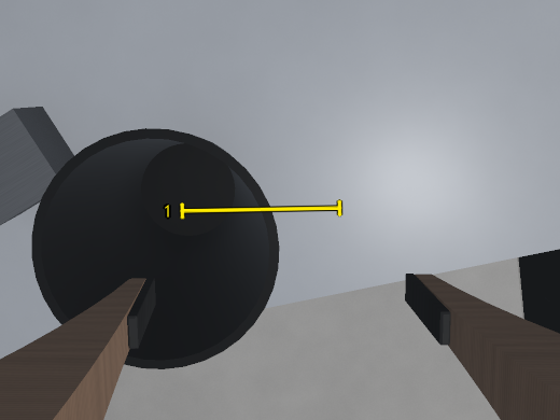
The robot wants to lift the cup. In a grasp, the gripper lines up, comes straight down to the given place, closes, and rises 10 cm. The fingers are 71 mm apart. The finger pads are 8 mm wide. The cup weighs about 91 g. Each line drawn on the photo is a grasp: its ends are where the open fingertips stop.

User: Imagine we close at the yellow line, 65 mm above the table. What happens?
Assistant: It's held firmly, and lifts cleanly.
